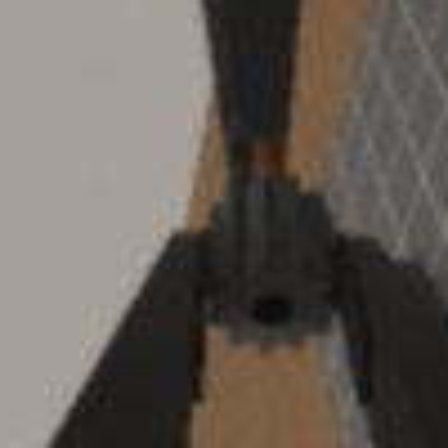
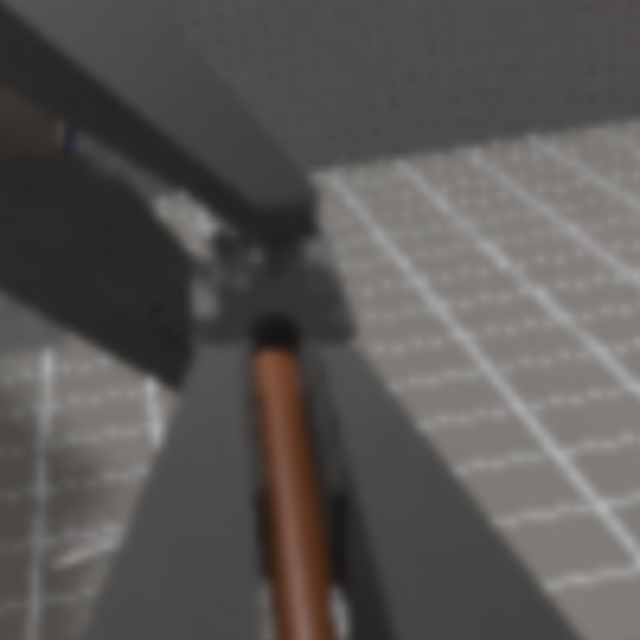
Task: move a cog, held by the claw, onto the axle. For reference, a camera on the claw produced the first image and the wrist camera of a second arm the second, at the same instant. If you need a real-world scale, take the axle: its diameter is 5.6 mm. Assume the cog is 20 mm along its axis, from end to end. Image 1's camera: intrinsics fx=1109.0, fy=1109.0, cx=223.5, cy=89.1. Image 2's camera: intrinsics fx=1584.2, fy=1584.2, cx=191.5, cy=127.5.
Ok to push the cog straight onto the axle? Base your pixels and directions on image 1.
Yes. It's lined up and straight, so push it straight on.
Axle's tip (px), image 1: (271, 181)
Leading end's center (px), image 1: (270, 218)
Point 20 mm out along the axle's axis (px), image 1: (274, 267)
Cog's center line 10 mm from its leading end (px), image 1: (271, 262)
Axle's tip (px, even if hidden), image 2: (273, 371)
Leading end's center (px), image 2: (274, 339)
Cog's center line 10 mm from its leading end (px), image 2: (270, 309)
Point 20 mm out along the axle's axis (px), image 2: (265, 308)
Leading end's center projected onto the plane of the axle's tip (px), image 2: (277, 368)
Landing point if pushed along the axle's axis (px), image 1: (269, 183)
